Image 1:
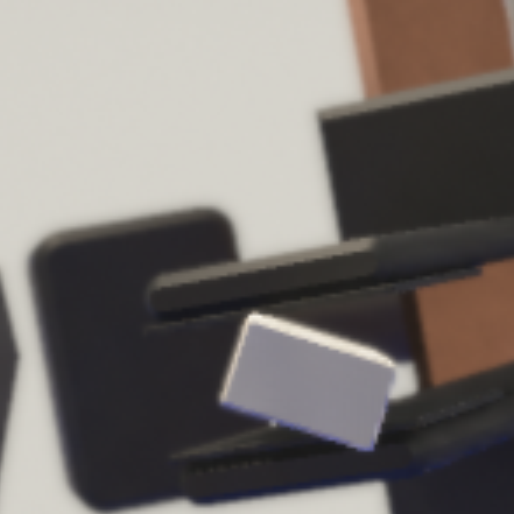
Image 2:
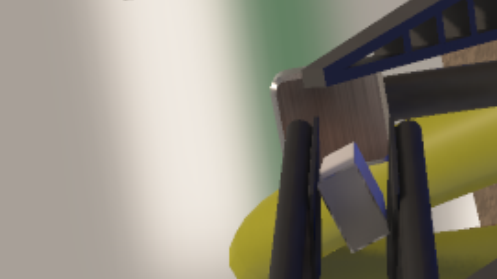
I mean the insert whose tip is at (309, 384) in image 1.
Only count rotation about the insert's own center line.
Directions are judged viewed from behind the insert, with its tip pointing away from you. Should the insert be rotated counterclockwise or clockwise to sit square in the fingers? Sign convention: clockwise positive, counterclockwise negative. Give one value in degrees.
+28

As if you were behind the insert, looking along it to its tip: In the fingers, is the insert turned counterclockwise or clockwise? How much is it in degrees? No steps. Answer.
counterclockwise, 28°

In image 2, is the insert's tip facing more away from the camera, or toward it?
away

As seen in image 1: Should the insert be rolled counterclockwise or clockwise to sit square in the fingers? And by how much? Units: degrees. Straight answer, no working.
counterclockwise, 28°
